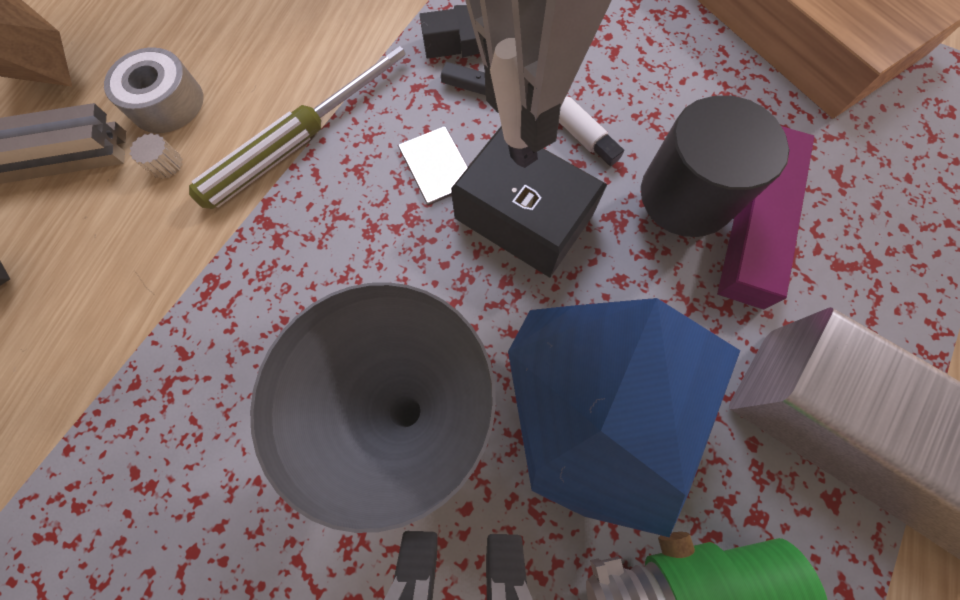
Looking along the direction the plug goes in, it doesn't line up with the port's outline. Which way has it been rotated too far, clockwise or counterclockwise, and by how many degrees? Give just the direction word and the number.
clockwise 22
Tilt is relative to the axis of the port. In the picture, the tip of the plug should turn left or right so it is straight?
left
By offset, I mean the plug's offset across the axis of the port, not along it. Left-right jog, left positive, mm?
-3.2 mm
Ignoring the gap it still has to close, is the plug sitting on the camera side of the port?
Yes
